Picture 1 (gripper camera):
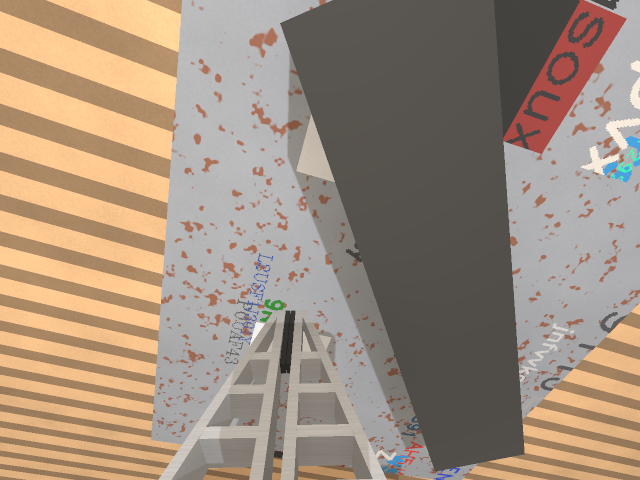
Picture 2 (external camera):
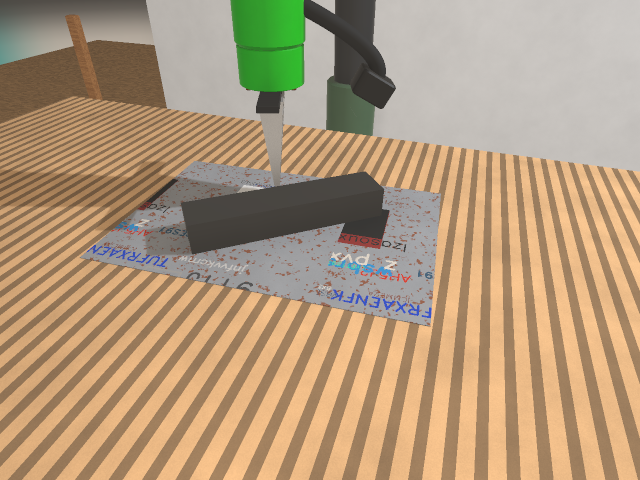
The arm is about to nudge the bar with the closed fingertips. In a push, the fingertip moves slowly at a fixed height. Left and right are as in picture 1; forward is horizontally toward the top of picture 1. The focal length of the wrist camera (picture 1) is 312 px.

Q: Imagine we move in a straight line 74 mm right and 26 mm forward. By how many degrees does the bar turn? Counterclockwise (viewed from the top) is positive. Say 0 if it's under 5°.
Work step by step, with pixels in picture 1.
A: The push goes from (291, 315) to (498, 255).
In picture 1, it goes mostly right.
The center of mass is at (434, 293).
The push's line passes above the center of mass.
Pushing right, above the center of mass, turns it clockwise.
Answer: -30

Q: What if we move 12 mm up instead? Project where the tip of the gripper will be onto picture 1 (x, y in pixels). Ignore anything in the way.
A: (290, 337)

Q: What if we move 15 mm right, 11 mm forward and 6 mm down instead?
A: (328, 282)
